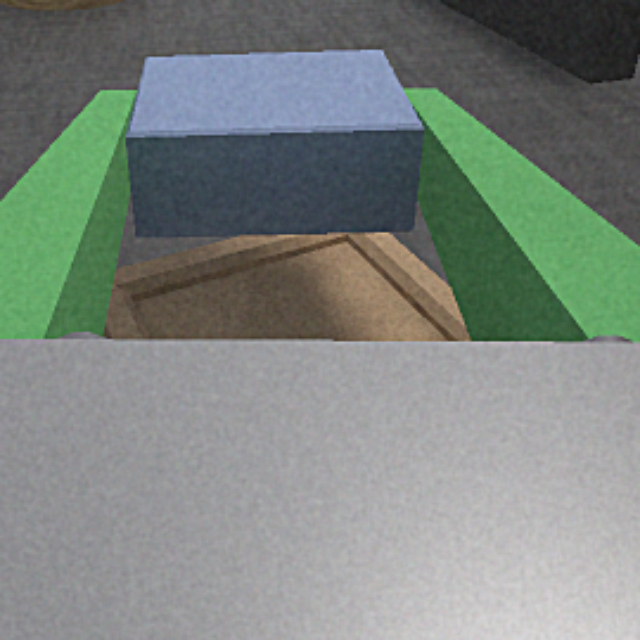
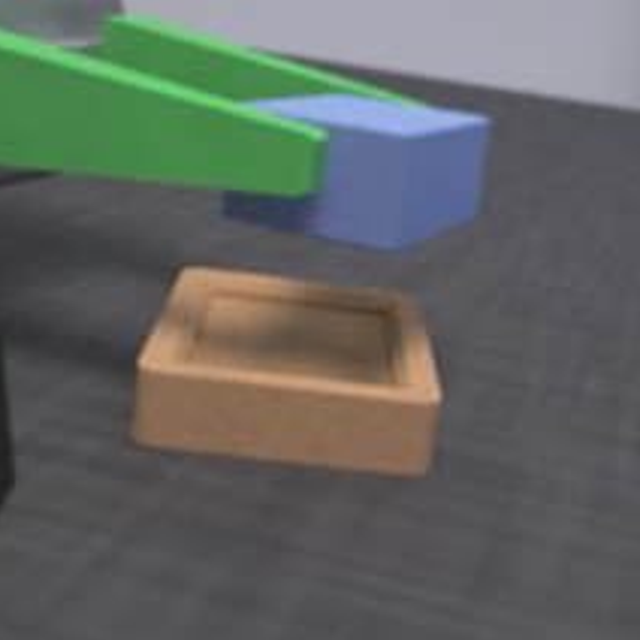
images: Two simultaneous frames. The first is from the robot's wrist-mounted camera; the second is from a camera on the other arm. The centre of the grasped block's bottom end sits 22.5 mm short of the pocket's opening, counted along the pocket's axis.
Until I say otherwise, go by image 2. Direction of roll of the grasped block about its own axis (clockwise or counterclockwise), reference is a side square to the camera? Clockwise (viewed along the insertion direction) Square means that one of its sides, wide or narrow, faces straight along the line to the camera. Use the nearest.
Clockwise
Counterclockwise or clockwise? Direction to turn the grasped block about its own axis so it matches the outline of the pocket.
Counterclockwise
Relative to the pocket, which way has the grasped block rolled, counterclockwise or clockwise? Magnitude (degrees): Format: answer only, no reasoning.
24 degrees clockwise
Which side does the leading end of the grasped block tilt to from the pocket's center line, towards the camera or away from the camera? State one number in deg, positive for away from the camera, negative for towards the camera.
-1
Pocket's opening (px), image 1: [286, 309]
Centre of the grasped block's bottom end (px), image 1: [268, 185]
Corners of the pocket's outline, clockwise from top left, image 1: [129, 287], [348, 227], [460, 333], [199, 427]
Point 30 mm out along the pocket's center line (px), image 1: [291, 172]
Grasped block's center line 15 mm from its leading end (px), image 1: [268, 114]
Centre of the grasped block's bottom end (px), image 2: [357, 219]
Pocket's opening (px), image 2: [296, 326]
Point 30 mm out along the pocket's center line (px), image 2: [315, 173]
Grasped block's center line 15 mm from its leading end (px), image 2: [367, 140]
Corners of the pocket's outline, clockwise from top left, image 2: [213, 279], [386, 300], [398, 385], [183, 359]
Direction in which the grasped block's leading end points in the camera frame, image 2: [-0.12, 0.96, 0.24]
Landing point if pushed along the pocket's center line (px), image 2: [341, 332]
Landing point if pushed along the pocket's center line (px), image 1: [267, 282]
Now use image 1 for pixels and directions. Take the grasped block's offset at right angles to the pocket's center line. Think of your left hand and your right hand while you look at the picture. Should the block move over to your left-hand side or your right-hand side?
It should move over to the right-hand side.
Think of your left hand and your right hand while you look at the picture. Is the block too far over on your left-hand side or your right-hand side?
It's too far over on the left-hand side.
